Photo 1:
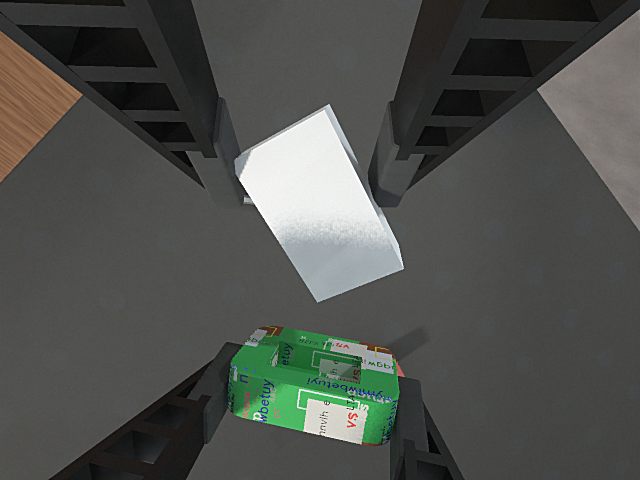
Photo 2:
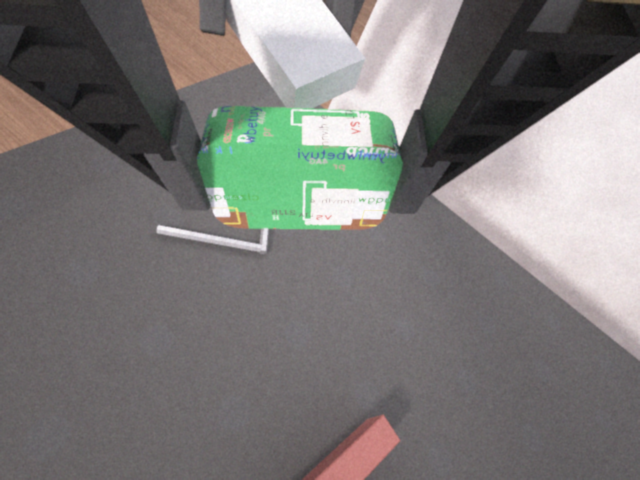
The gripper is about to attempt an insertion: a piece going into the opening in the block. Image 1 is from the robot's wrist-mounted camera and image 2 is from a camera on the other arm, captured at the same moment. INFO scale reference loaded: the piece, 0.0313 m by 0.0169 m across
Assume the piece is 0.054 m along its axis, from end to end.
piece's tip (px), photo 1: (359, 272)
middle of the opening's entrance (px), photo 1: (316, 360)
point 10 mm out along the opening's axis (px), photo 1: (319, 335)
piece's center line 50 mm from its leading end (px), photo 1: (286, 143)
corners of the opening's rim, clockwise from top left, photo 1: (279, 340), (362, 357), (359, 384), (265, 364)
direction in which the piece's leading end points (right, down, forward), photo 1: [0.47, 0.81, 0.34]
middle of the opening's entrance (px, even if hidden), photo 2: (300, 150)
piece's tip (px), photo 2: (328, 88)
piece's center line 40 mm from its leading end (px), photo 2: (275, 15)
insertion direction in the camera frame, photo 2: [0.03, 0.83, -0.55]
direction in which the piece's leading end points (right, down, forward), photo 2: [0.55, 0.82, -0.16]
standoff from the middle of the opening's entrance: 35.6 mm
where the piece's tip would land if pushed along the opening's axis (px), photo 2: (331, 151)
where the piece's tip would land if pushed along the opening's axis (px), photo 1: (344, 366)
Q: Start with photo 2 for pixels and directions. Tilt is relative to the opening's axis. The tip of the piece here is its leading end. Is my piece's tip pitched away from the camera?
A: Yes.
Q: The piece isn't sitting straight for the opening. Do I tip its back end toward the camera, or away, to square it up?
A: Away
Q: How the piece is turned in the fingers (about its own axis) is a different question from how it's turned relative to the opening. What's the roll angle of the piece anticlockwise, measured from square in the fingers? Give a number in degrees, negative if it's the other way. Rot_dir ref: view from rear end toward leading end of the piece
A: -9
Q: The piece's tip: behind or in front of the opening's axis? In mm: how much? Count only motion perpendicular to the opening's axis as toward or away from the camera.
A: behind, 0.8 mm
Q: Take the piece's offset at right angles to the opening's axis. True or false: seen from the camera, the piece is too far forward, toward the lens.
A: False
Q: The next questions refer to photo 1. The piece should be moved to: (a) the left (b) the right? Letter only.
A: a
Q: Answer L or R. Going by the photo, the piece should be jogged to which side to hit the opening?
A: L
